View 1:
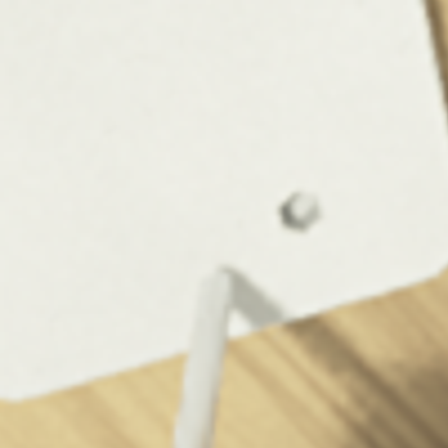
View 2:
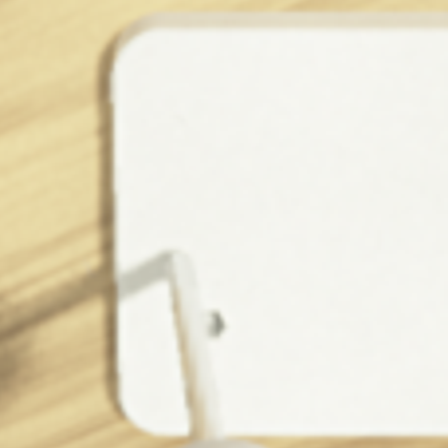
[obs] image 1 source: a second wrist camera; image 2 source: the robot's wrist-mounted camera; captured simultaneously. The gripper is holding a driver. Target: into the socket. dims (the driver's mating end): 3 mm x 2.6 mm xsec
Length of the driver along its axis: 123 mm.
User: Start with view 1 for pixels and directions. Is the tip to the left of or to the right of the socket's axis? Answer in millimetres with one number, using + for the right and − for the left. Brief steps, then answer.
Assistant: Tip at (217, 284), socket at (301, 214)
Gap along the axis ≈ 2.1 mm
Pushed straight in, it lands at (215, 274)
Its miss has a component of 97.3 px to the left
Scale that way ≈ 11.74 px/mm
Offset = 97.3 / 11.74 = 8.3 mm
Answer: -8.3

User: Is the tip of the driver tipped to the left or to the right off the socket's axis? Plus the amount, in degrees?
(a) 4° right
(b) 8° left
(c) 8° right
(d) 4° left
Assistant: c

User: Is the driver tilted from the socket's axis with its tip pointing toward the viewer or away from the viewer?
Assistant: away

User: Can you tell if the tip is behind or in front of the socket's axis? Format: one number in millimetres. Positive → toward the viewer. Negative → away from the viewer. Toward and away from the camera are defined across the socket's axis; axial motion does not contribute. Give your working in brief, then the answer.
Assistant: View 1: tip at (217, 284), socket at (301, 214)
View 2: tip at (179, 264), socket at (208, 326)
Let g be the gap along the axis, d the offset away from view 1's camera, and s the offset to the right in view 1
s ≈ -8.3 mm
In view 1 it looks 3.4 mm out along the axis: 0.41 g + 0.91 d + 0.04 s = 3.4
In view 2 it looks -6.3 mm out along the axis: 0.49 g - 0.04 d + 0.87 s = -6.3
Solving: g = 2.1 mm, d = 3.1 mm
Answer: -3.1

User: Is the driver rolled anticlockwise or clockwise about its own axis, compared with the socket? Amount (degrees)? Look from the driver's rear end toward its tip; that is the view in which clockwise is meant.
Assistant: Unclear from this view: probably between 4° clockwise and 28° anticlockwise. I'd look again from closer, or from another side.
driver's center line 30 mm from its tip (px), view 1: (192, 444)
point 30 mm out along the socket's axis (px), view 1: (345, 372)
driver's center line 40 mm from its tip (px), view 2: (205, 425)
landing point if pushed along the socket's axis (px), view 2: (179, 255)

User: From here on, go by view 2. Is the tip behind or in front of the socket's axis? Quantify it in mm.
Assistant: in front, 8.4 mm

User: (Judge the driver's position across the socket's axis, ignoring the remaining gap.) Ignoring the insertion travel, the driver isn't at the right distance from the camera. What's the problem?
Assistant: It's too close to the camera.
